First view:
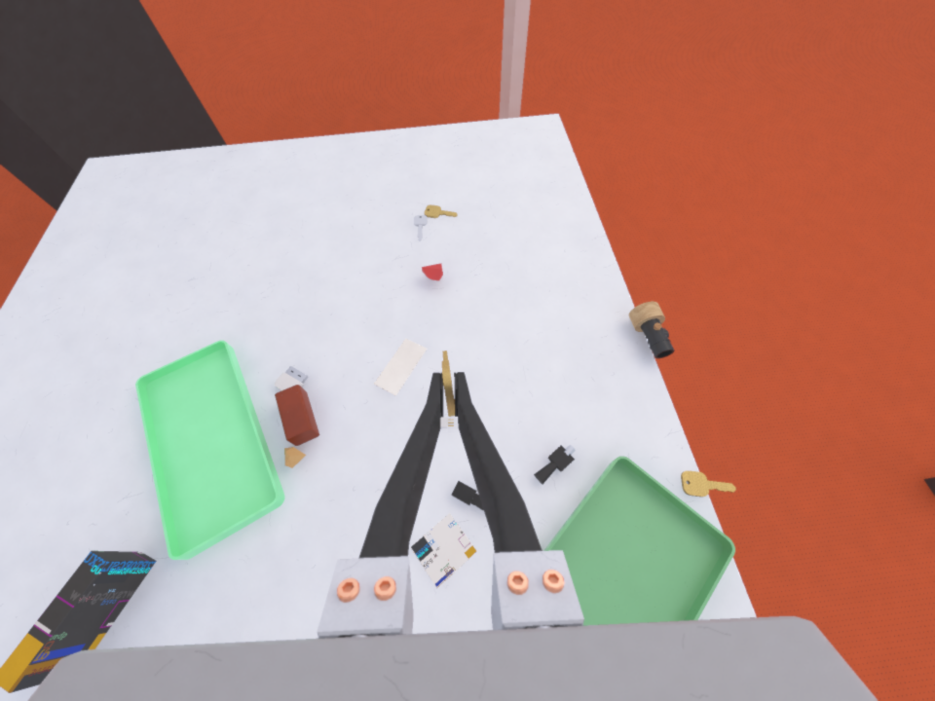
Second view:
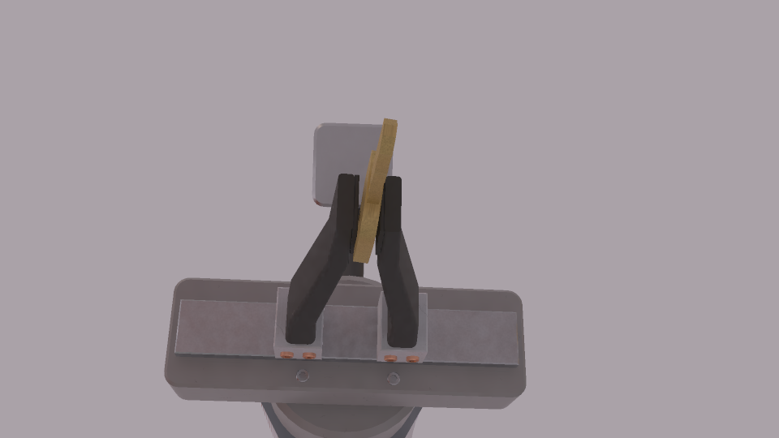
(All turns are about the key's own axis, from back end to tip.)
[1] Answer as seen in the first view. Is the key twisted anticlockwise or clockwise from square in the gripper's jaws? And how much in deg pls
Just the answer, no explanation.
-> Anticlockwise, 6°
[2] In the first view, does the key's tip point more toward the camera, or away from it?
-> Away
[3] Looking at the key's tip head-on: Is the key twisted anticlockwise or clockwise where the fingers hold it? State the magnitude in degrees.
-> Clockwise, 6°
